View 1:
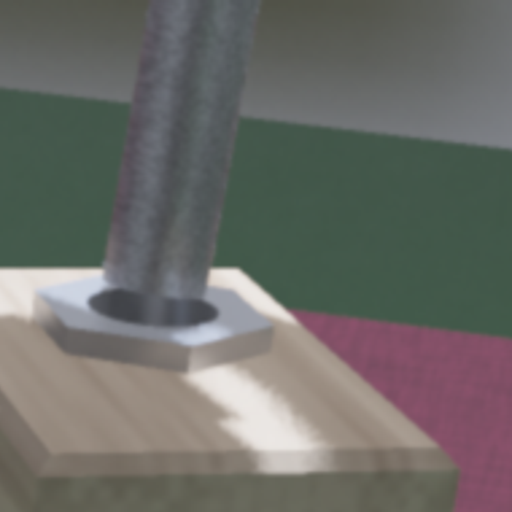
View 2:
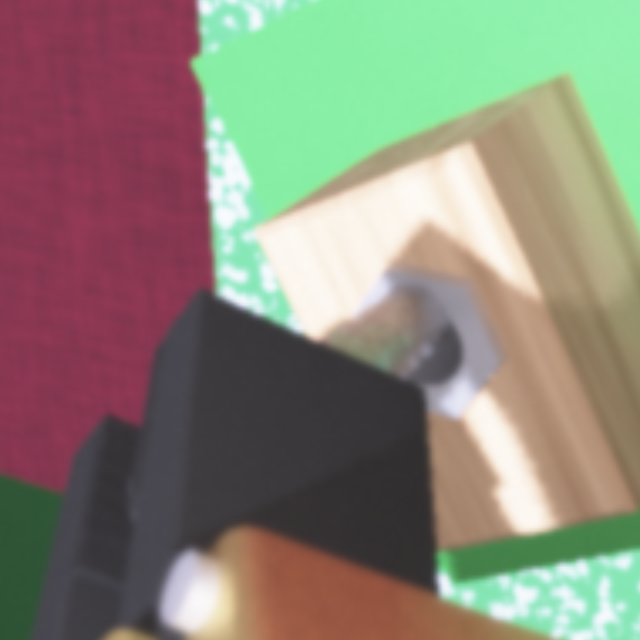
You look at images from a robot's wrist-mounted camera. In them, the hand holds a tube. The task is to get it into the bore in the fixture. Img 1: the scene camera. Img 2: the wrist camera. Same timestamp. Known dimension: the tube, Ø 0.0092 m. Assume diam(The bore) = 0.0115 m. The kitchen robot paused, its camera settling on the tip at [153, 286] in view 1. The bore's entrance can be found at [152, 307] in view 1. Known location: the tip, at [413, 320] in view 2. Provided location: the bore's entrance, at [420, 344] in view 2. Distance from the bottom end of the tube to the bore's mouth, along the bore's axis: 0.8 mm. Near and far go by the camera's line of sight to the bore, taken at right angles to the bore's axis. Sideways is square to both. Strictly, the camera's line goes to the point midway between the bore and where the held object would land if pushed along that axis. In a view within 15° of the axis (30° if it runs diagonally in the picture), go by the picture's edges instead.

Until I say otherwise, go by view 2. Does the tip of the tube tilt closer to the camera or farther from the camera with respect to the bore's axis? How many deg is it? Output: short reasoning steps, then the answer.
If it were straight, the tube would be seen about 36° from end-on
It's seen about 28° from end-on
Its tail end leans 36 - 28 = 8° closer to the camera, so its tip points farther from the camera
=> farther, 8 deg

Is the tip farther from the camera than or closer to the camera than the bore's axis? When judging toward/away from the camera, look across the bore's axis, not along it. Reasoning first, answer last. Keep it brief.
View 2: tip at [413, 320], bore at [420, 344]
View 1: tip at [153, 286], bore at [152, 307]
Let g be the gap along the axis, d the offset away from view 2's camera, and s the offset downward in view 2
s ≈ -2.8 mm
In view 2 it looks -1.5 mm out along the axis: 0.59 g + 0.81 d + 0.01 s = -1.5
In view 1 it looks 1.8 mm out along the axis: 0.96 g - 0.19 d - 0.21 s = 1.8
Solving: g = 0.8 mm, d = -2.4 mm
=> closer
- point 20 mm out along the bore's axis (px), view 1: [177, 75]
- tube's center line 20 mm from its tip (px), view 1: [195, 55]
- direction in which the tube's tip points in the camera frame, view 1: [-0.15, 0.94, 0.30]
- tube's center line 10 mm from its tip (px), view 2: [381, 345]
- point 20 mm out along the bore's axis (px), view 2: [345, 419]
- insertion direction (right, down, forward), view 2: [0.43, -0.35, 0.83]
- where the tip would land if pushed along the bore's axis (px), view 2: [416, 317]
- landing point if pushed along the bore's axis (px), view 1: [152, 295]
